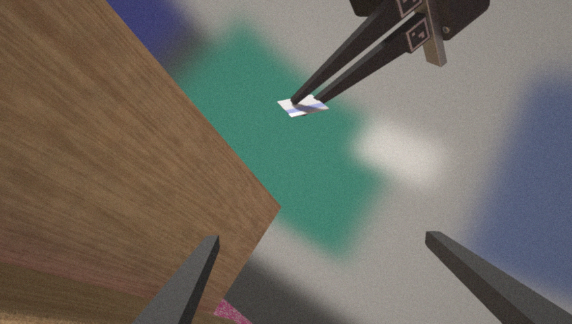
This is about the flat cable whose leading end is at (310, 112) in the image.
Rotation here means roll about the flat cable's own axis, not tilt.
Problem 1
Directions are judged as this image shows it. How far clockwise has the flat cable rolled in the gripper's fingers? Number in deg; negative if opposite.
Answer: +30
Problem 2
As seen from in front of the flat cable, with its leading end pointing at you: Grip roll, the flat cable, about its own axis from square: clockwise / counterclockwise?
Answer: Clockwise
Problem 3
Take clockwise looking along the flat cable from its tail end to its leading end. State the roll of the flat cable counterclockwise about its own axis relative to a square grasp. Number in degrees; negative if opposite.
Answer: +30
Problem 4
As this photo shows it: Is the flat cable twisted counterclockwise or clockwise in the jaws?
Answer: Clockwise
